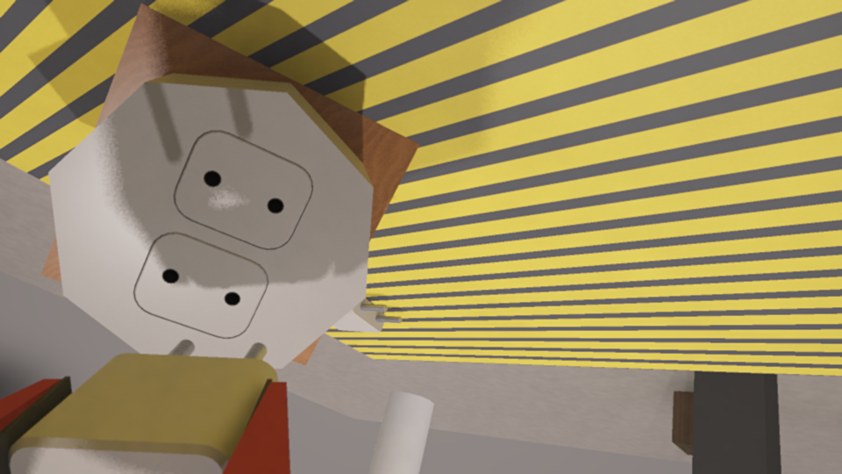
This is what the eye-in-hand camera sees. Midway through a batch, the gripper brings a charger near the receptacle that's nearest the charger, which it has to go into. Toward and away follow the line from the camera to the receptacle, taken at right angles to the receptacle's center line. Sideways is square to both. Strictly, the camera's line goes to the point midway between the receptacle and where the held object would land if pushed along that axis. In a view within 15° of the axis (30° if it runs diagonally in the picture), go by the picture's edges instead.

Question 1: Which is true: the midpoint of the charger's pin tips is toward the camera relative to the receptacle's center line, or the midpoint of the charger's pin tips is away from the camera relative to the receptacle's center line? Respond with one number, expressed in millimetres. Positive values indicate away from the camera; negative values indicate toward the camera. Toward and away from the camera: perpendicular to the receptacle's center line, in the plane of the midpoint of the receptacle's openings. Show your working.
Tip at x=223, y=347, receptacle at x=202, y=287
Gap along the axis ≈ 28.2 mm
Pushed straight in, it lands at x=235, y=300
Its miss has a component of 3.5 px away from the camera
Scale that way ≈ 2.98 px/mm
Offset = 3.5 / 2.98 = 1.2 mm
Final answer: +1.2
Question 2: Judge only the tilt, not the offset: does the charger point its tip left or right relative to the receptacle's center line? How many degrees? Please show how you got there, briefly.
Tip at x=223, y=347
30 mm back along its center line: x=174, y=410
If it were straight, that would be at x=204, y=419
The difference has a component of 31.2 px left
At about 4.9 px/mm, that's 31.2 / 4.9 = 6.4 mm
Its rear end leans asin(6.4 / 30) = 12° that way, so its tip points right
Final answer: right, 12 degrees
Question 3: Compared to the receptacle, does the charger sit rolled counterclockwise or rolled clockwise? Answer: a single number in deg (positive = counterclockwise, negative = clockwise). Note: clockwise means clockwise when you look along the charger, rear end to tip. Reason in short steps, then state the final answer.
Across its tip, its midline runs from x=179, y=345 to x=267, y=349
Matched to the receptacle, that would run from x=182, y=328 to x=263, y=366
So it's rolled about 25° counterclockwise
Final answer: +25
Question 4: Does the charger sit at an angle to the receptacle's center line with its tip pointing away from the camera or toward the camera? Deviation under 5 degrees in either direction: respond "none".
none
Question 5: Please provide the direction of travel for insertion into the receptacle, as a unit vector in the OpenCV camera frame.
[-0.18, -0.34, 0.92]
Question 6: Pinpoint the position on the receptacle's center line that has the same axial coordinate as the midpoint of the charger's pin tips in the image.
x=183, y=333
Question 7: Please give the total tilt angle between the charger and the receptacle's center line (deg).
12 degrees
